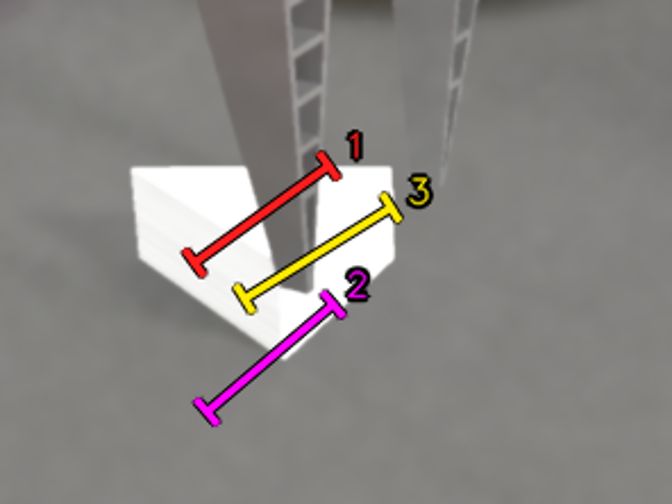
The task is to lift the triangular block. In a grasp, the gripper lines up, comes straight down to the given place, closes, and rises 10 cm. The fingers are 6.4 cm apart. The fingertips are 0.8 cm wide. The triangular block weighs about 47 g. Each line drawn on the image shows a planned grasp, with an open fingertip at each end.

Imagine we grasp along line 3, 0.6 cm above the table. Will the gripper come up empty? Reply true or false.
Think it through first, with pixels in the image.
Open fingertips: (244, 298) and (390, 207)
Way in: a finger hits the triangular block at (226, 229).
Answer: true
